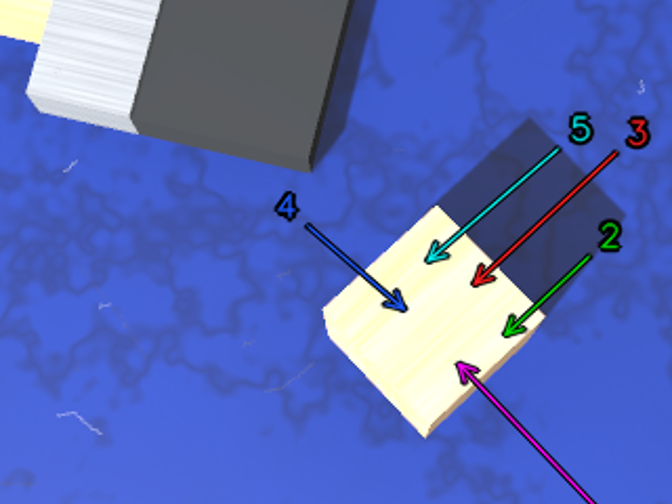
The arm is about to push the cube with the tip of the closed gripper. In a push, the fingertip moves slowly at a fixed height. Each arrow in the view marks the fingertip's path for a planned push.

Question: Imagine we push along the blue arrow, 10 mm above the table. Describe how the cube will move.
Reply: It slides along with almost no turn.
